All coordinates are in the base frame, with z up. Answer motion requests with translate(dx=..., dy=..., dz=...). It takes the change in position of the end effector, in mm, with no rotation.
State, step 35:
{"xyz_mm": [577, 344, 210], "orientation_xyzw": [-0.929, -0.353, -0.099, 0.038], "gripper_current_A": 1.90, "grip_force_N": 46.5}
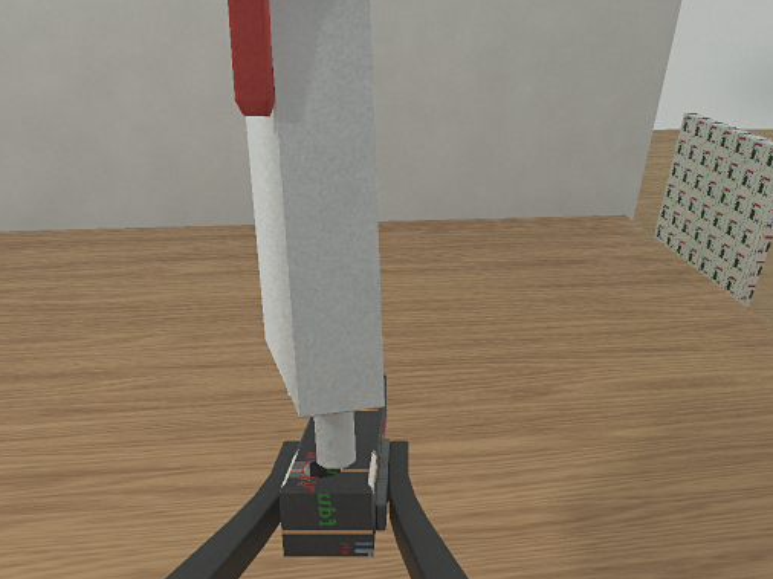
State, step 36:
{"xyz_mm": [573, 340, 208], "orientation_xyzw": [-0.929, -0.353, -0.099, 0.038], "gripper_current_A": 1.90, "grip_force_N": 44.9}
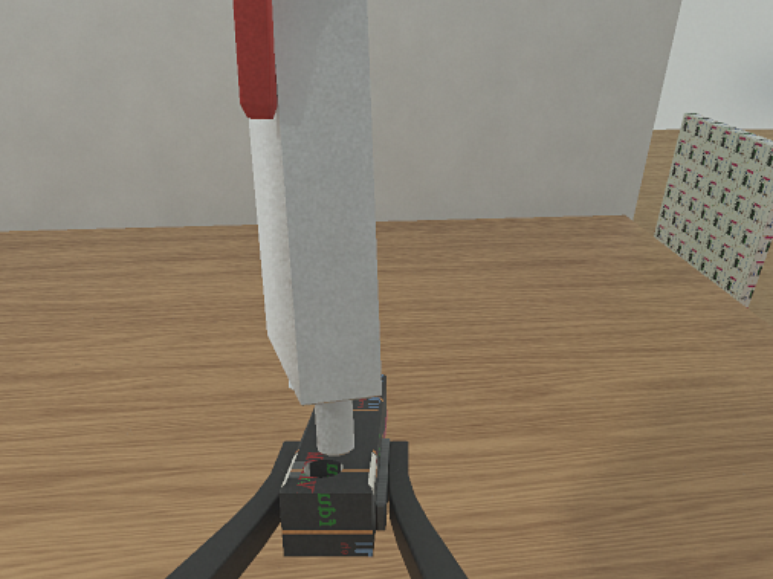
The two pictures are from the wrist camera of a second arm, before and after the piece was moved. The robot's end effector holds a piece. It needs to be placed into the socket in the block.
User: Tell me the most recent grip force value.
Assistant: 44.9 N
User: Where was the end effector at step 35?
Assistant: [577, 344, 210]
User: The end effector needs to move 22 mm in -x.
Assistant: translate(dx=-22, dy=0, dz=0)
